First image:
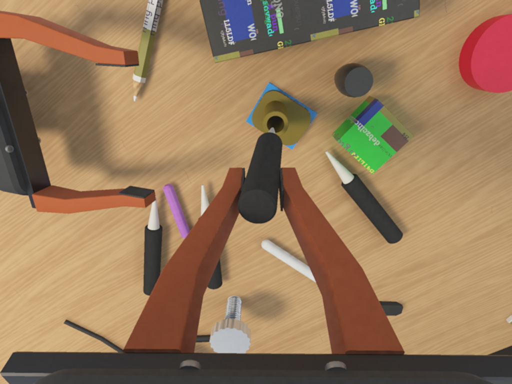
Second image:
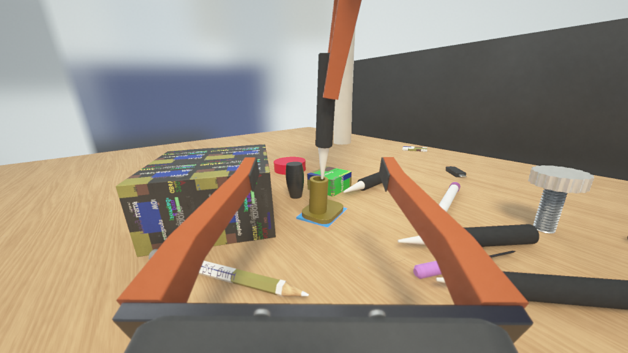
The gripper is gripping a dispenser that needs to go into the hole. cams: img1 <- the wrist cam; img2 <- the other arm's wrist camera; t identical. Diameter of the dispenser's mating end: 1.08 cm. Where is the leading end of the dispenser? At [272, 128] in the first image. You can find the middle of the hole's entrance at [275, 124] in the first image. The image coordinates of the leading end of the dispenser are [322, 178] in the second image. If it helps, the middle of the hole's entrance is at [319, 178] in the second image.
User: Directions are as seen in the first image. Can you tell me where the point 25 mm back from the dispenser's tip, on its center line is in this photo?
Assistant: [270, 140]
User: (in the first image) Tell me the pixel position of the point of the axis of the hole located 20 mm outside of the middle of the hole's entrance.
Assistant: [275, 132]
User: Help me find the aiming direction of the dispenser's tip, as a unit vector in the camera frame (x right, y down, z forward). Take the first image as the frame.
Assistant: [0.10, -0.46, 0.88]
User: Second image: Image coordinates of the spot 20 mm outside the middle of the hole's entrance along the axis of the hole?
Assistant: [319, 159]
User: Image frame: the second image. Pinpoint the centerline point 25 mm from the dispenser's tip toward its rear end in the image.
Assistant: [323, 154]
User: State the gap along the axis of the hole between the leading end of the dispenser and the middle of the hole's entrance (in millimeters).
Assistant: 1.1
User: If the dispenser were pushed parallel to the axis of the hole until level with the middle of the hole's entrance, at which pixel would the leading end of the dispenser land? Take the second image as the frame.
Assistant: [322, 179]
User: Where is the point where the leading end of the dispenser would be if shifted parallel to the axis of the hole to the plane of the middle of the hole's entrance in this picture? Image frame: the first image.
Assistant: [272, 128]
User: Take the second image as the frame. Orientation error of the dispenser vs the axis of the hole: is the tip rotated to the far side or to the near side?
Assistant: Far side
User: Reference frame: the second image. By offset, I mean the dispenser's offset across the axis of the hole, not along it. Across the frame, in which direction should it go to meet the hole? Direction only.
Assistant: left
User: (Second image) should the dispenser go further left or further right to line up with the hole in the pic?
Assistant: further left
